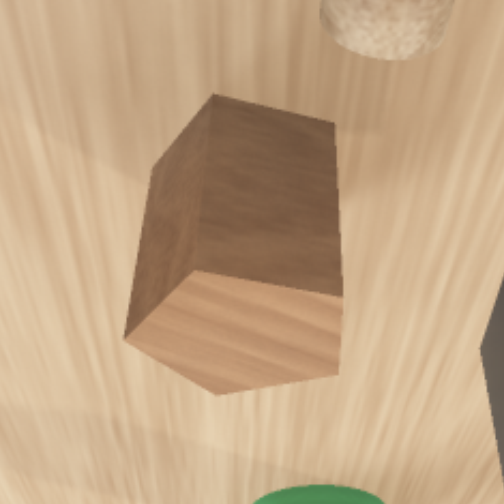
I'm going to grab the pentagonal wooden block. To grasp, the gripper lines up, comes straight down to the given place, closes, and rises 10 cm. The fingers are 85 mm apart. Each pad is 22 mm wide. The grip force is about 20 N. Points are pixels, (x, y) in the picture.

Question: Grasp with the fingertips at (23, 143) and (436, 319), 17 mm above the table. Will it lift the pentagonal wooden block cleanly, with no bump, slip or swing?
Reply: Yes
